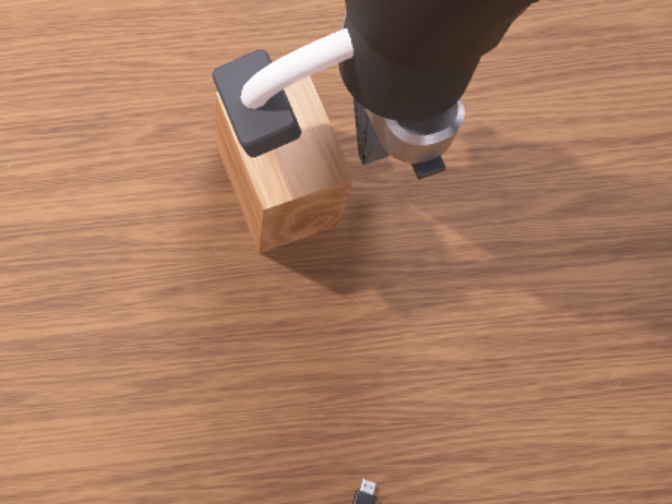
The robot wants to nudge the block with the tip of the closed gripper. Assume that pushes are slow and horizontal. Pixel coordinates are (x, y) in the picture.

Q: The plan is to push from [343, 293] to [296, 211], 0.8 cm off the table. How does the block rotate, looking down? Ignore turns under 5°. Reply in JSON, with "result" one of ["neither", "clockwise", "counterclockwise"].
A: {"result": "neither"}
